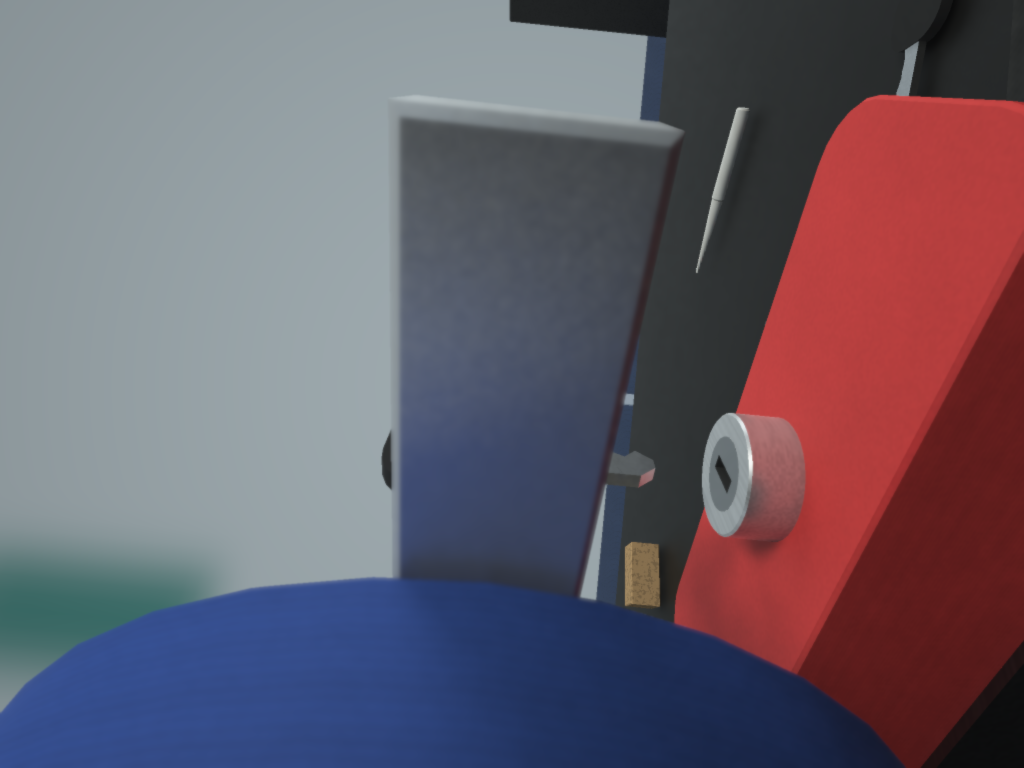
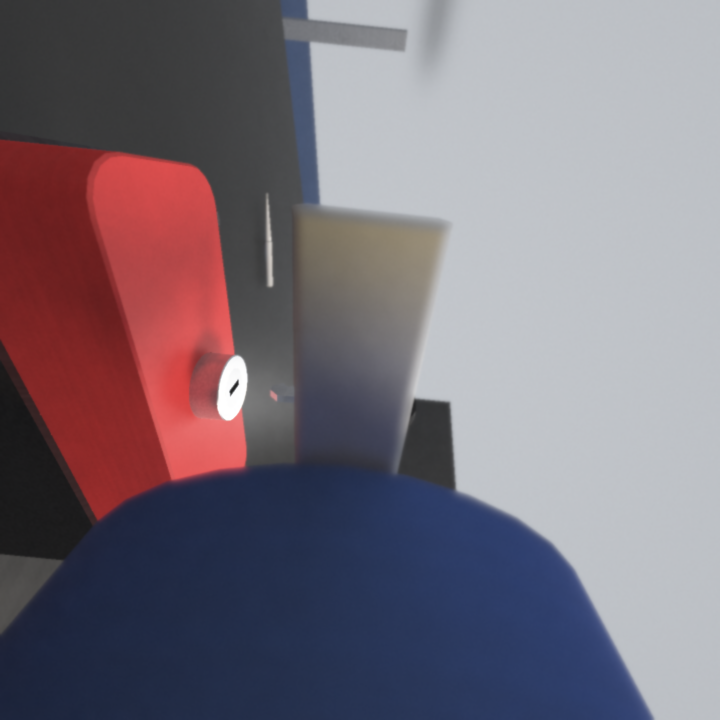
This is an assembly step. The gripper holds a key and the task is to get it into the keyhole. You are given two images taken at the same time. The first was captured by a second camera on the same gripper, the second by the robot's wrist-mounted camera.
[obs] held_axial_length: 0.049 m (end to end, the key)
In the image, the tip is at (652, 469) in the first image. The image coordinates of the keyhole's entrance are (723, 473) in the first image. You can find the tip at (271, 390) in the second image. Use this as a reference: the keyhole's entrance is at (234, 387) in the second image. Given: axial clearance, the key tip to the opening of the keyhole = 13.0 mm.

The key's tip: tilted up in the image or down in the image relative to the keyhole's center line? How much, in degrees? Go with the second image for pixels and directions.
down, 1 degree
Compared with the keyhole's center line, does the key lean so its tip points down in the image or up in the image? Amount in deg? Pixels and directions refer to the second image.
down, 1 degree
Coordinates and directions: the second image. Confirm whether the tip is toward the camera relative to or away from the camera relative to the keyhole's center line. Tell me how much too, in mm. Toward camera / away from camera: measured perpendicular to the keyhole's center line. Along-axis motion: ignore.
toward, 0.6 mm
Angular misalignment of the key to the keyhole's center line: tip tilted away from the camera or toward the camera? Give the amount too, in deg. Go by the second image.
0 degrees
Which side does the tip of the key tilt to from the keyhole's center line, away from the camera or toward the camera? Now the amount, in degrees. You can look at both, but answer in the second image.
0 degrees
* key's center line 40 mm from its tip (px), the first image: (436, 450)
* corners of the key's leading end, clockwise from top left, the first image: (653, 460), (655, 467), (652, 479), (650, 471)
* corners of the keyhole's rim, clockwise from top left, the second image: (238, 377), (239, 384), (229, 398), (228, 390)
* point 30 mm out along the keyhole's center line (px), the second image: (321, 396)
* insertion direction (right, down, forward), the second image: [-0.99, -0.10, -0.01]
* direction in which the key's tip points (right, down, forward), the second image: [-1.00, -0.09, 0.00]
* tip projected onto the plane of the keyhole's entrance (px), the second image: (233, 387)
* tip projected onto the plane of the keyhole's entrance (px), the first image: (723, 476)
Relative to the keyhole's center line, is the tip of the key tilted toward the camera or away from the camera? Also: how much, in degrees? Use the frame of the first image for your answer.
0 degrees
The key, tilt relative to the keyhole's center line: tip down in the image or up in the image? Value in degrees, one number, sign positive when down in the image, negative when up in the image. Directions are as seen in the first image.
-1
